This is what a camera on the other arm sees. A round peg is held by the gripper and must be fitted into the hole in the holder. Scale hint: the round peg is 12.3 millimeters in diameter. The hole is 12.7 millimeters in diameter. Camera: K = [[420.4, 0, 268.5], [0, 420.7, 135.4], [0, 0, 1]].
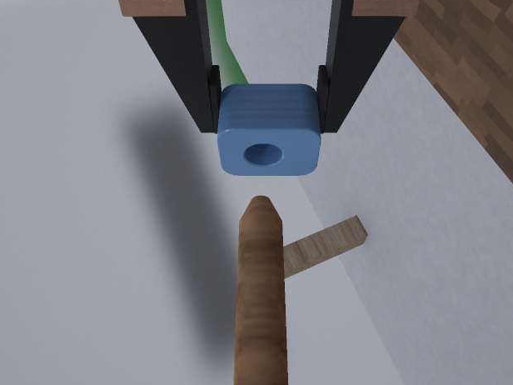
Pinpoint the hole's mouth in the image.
(263, 155)
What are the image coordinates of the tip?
(260, 200)
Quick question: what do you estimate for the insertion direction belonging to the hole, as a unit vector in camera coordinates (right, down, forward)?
[0.00, -0.79, 0.61]
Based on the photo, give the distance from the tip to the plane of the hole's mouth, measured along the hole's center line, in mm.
19.5 mm
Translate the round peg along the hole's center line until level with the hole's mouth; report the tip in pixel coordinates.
(261, 146)
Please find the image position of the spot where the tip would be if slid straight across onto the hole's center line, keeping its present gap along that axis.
(263, 208)
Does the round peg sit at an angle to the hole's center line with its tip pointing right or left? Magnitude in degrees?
left, 1 deg
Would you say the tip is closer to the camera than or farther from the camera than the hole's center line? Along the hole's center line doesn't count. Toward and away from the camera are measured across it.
closer
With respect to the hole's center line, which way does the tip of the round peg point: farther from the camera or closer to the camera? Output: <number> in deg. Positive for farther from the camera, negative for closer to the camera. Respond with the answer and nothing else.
2
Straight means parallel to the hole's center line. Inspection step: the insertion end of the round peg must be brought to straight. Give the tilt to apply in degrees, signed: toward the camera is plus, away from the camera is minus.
2°
